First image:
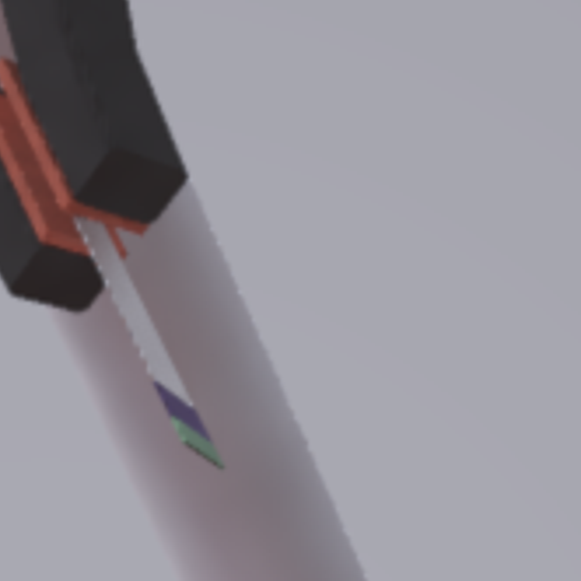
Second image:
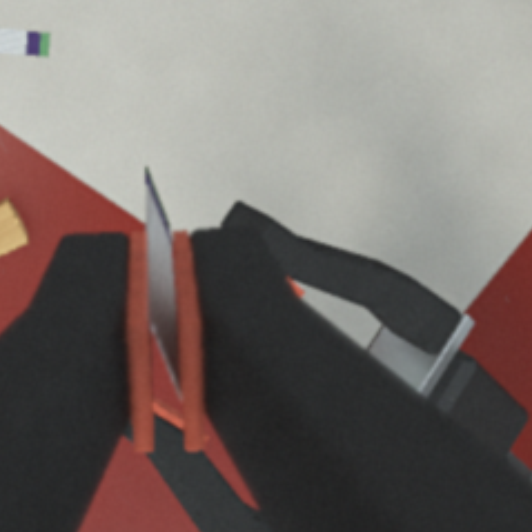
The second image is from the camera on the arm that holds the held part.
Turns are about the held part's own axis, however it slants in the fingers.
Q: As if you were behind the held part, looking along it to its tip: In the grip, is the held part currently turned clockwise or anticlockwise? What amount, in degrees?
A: anticlockwise, 18°

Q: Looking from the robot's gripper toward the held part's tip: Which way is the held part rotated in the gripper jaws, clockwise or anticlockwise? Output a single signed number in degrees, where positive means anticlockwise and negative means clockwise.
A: 18

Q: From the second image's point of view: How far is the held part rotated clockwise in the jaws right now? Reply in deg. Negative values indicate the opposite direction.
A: -18

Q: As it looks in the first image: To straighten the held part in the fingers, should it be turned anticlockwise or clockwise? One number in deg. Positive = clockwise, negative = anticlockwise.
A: -18
